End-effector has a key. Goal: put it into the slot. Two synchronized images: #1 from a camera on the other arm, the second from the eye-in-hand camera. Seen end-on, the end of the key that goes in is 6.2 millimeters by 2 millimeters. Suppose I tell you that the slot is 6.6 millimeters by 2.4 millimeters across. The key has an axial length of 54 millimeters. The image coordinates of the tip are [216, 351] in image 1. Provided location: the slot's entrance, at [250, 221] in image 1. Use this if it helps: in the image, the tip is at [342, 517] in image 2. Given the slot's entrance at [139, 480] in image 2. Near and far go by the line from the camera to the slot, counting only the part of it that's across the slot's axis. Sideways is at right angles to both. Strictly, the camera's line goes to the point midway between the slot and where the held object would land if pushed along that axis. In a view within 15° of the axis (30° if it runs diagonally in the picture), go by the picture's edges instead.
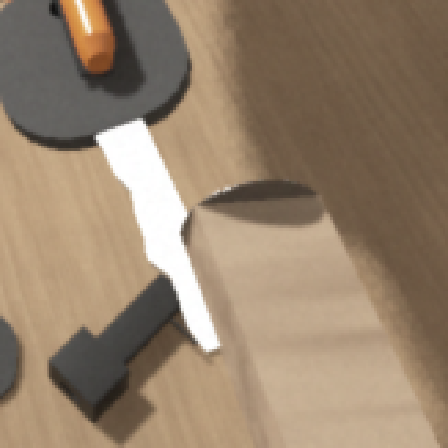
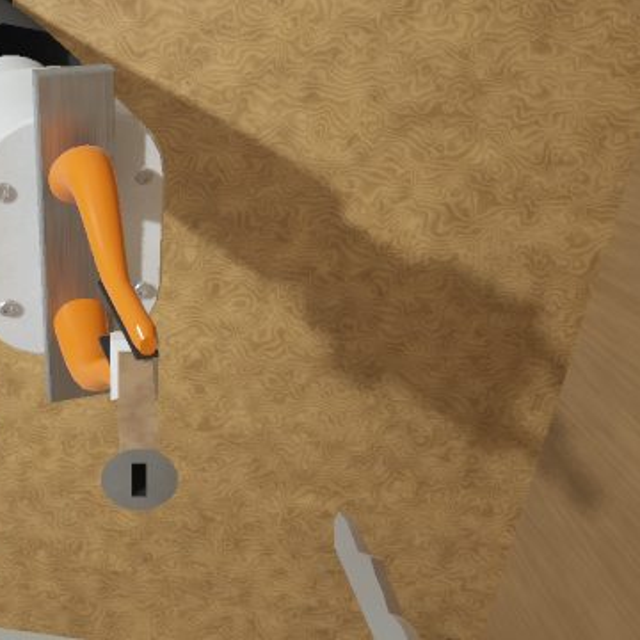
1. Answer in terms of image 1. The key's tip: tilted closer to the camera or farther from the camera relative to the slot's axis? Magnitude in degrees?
0.2° closer
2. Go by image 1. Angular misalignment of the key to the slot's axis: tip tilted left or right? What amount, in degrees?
4.7° right
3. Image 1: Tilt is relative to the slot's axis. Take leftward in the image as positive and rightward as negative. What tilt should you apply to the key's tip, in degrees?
4.7°
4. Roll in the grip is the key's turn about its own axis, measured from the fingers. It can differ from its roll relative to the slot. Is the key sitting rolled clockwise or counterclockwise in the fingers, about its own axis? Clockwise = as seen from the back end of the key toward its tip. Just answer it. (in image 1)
Clockwise
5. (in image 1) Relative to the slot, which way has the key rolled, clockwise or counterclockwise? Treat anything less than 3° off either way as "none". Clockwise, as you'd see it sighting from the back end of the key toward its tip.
Clockwise
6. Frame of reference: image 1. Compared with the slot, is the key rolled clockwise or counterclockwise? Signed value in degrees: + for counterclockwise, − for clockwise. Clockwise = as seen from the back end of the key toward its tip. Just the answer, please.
-19.0
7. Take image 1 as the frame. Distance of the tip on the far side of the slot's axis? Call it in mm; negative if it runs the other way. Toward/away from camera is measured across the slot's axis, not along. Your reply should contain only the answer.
30.3
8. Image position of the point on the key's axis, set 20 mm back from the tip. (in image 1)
[144, 188]
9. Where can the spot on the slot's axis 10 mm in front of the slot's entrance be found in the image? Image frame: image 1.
[209, 124]
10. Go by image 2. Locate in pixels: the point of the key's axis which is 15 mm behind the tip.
[378, 594]
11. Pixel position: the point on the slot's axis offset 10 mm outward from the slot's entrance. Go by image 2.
[141, 528]
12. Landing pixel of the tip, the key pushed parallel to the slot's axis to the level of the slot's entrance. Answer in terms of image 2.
[335, 499]
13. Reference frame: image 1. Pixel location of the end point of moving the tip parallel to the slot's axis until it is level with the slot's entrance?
[230, 388]
